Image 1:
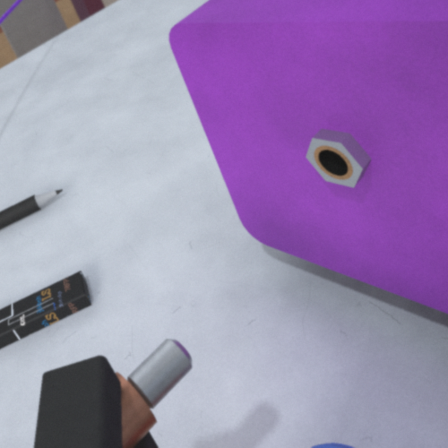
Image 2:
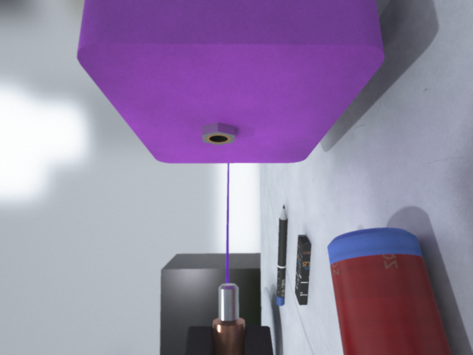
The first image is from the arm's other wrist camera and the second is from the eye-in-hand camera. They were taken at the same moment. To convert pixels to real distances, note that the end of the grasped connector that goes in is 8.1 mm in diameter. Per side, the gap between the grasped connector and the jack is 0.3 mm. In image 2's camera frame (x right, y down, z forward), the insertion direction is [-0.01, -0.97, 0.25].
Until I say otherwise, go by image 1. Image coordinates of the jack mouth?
(333, 162)
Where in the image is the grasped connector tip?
(182, 349)
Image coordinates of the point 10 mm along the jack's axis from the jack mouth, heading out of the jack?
(312, 185)
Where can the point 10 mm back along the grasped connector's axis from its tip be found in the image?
(149, 383)
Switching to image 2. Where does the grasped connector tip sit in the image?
(228, 284)
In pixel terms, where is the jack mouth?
(218, 138)
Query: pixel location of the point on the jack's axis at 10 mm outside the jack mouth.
(218, 159)
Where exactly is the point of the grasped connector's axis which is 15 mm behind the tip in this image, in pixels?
(228, 323)
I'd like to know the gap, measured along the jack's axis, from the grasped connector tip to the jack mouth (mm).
63.6
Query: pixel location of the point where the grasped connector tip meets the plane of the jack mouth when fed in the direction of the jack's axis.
(228, 138)
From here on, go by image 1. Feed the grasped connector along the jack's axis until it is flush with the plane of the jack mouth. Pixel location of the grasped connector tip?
(336, 175)
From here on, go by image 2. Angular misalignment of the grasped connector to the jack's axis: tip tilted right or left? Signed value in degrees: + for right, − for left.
-0.4
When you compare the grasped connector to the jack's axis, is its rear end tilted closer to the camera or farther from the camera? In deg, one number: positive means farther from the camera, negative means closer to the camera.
4.1
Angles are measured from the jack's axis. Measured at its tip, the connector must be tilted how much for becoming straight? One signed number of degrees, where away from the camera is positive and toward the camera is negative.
+4.1°
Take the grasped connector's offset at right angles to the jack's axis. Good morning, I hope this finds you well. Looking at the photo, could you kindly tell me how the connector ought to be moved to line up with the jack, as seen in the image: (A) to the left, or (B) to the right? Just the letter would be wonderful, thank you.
A
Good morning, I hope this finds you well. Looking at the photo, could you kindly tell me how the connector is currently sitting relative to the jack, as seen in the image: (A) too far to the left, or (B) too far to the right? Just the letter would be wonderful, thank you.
B
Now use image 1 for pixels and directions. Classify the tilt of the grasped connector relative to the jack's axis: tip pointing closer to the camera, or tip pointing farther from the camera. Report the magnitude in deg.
3.0 degrees closer
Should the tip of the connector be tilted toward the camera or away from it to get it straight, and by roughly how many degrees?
Away from the camera, 3.0°
